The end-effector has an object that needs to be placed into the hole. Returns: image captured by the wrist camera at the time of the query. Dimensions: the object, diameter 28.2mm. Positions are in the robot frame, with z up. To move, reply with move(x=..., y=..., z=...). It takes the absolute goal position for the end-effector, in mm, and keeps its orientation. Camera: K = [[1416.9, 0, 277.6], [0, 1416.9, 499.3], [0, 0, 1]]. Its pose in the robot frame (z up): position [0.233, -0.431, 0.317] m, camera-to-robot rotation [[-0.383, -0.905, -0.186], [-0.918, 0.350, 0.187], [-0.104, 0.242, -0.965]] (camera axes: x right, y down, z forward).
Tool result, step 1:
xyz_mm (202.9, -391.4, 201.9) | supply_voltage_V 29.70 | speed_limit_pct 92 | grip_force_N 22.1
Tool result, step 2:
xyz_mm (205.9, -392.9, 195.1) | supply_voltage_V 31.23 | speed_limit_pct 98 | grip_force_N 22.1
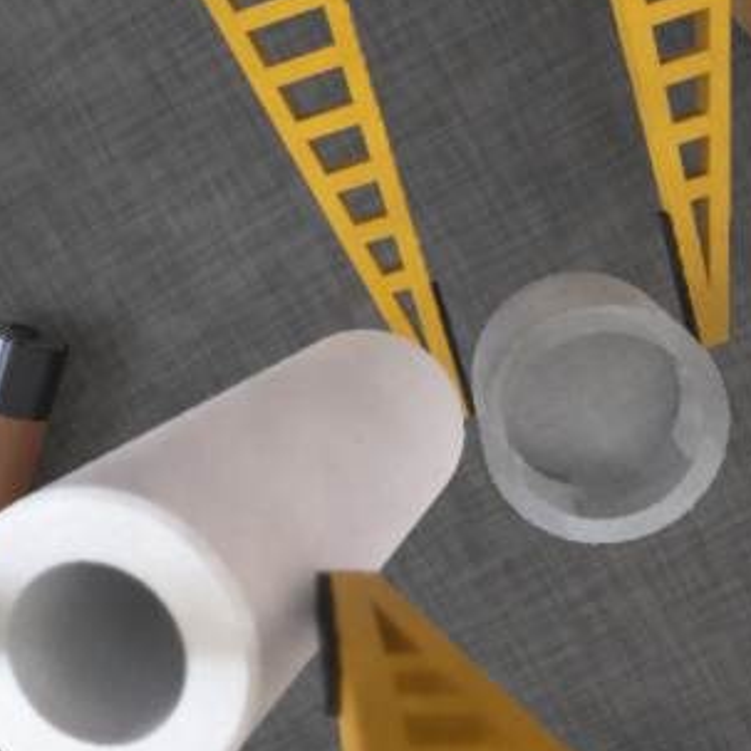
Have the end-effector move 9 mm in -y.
move(x=205.9, y=-401.9, z=195.1)

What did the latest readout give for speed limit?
98%

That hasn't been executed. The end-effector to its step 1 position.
move(x=202.9, y=-391.4, z=201.9)
